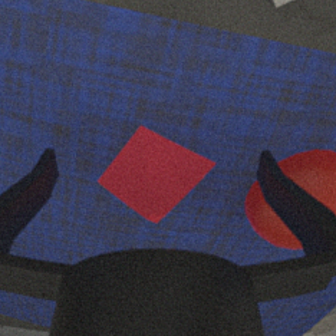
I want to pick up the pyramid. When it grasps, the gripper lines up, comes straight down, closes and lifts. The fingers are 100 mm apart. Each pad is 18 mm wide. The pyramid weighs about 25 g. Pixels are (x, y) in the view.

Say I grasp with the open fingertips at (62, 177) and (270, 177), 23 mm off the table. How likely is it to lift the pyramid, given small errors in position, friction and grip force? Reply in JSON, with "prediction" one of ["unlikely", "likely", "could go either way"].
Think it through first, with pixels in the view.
Way in: clear.
The fingers overlap it by 7 mm from their tips.
They meet a corner or a slope.
That's too steep for friction to hold.
Answer: {"prediction": "unlikely"}
